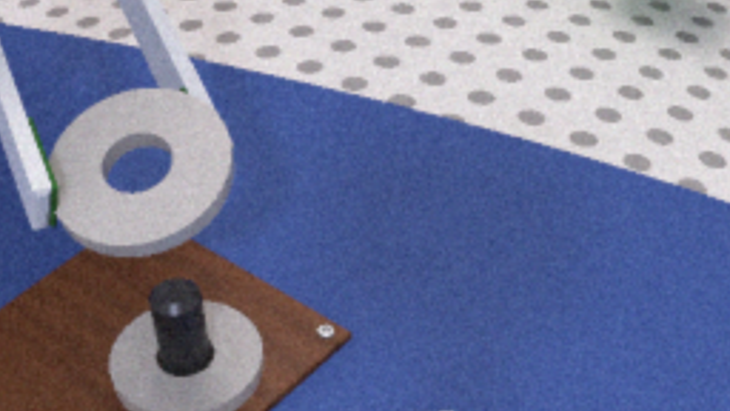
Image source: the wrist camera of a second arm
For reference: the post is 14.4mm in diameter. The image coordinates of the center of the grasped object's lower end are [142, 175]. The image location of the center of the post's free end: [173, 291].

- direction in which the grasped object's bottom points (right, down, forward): [0.03, 0.34, 0.94]
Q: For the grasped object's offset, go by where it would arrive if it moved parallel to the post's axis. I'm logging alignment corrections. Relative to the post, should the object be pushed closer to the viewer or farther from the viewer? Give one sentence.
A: It should be pushed farther from the viewer.
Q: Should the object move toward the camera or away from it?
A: away
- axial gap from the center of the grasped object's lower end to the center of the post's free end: 40.9 mm
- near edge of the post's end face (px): [176, 304]
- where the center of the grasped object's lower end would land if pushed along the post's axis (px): [164, 299]
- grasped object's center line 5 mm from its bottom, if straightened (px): [139, 158]
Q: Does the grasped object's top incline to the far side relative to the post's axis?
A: no
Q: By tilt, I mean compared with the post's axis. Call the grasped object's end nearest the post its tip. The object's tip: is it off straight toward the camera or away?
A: Away, by 19°.
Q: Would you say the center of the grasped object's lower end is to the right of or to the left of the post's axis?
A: left
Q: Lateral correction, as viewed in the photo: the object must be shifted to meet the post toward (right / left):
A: Right
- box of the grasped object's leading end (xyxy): [53, 102, 234, 257]
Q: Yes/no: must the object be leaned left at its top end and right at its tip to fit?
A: no
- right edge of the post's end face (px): [192, 287]
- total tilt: 20°
